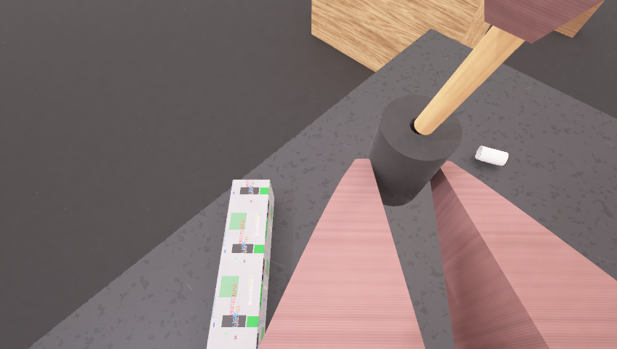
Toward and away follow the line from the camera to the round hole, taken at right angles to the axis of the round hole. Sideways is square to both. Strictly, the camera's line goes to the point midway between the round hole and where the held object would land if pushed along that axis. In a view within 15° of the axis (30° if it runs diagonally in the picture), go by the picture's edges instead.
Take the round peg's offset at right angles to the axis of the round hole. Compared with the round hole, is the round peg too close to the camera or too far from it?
Too close
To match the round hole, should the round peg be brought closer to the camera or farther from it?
Farther
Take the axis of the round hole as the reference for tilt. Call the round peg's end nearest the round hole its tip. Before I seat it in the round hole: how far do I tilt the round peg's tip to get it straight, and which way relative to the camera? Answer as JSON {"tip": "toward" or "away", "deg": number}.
{"tip": "toward", "deg": 4}
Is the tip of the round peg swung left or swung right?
It's swung left.
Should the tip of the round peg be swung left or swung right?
It should be swung right.
